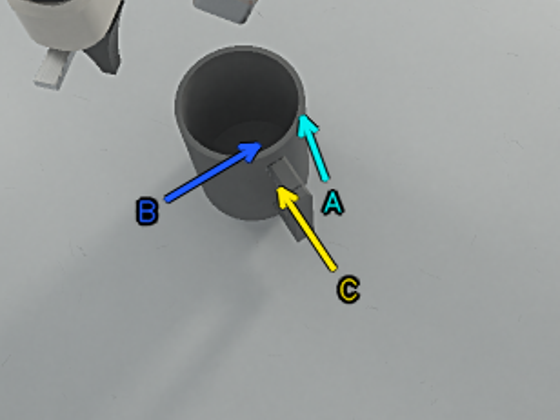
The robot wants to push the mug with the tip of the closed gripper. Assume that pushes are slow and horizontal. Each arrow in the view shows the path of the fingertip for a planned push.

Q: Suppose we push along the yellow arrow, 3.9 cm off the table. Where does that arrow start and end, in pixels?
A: From [333, 268] to [280, 190]

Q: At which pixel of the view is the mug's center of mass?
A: [254, 149]

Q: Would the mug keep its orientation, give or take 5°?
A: Yes.
